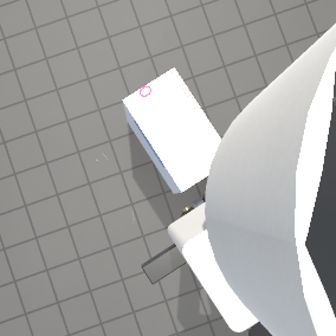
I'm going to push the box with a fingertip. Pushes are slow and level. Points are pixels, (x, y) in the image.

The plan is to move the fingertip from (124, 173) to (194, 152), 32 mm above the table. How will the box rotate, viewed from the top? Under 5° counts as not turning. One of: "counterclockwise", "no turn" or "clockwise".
counterclockwise
